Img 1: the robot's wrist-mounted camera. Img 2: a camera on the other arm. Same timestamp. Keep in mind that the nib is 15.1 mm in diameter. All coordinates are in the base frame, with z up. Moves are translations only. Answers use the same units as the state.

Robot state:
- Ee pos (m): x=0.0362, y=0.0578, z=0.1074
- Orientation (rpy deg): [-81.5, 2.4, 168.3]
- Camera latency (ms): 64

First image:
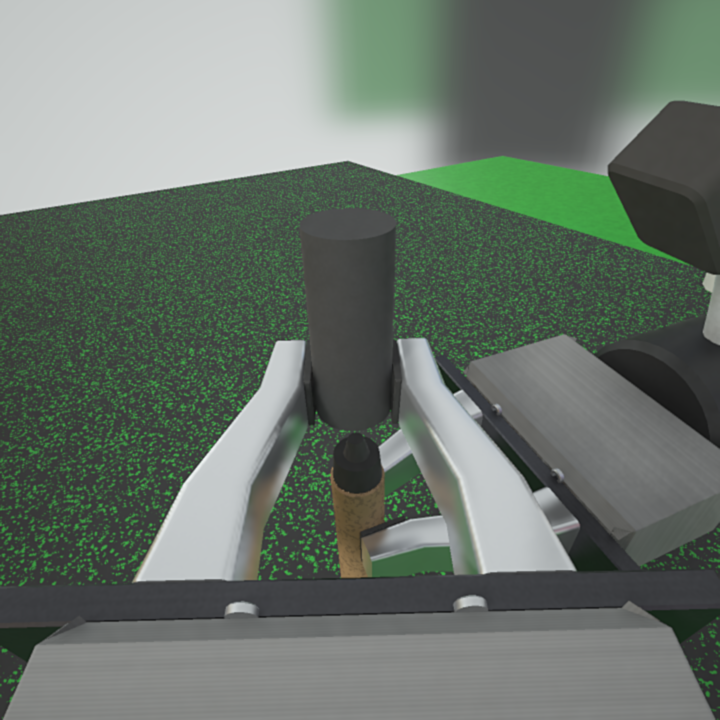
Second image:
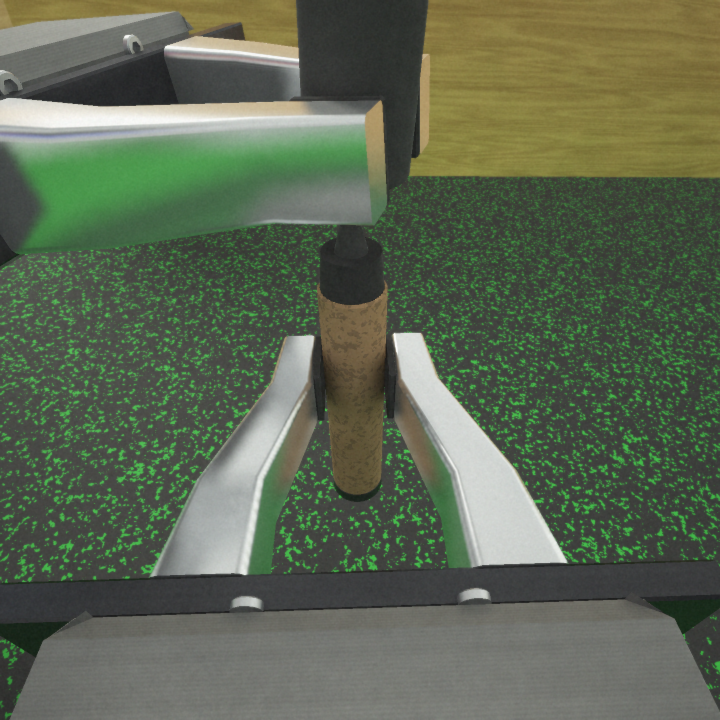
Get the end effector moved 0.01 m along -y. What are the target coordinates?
x=0.0362, y=0.0478, z=0.1074
